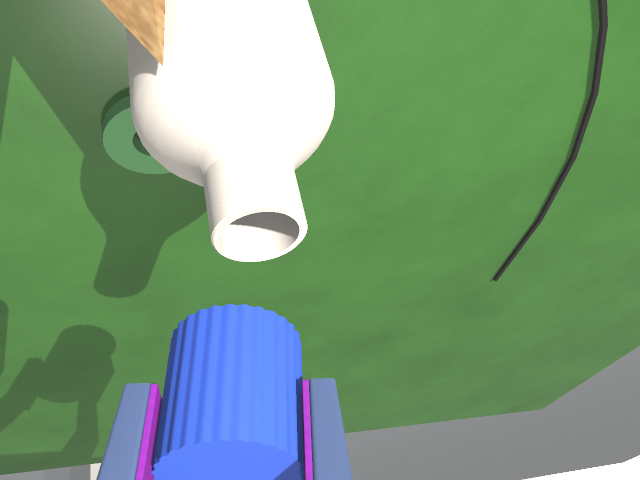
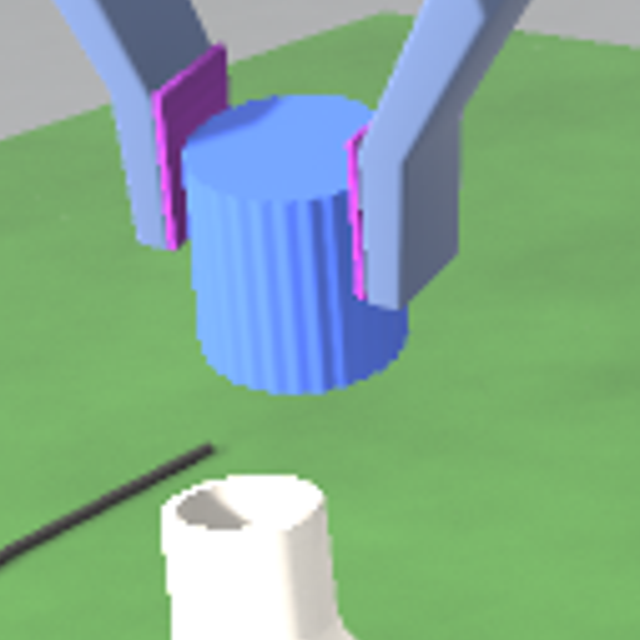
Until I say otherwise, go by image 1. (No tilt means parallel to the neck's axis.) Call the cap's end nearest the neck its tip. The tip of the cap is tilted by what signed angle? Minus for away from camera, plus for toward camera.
-11°
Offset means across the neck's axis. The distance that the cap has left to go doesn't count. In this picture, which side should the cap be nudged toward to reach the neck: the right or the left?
It should be nudged toward the right.
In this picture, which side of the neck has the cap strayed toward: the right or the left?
It has strayed toward the left.
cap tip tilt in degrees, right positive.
9
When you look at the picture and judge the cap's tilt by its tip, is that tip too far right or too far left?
The tip is too far right.
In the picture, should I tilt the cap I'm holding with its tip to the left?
Yes
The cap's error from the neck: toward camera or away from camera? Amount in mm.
Away from camera, 6.4 mm.
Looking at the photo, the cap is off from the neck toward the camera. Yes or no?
No
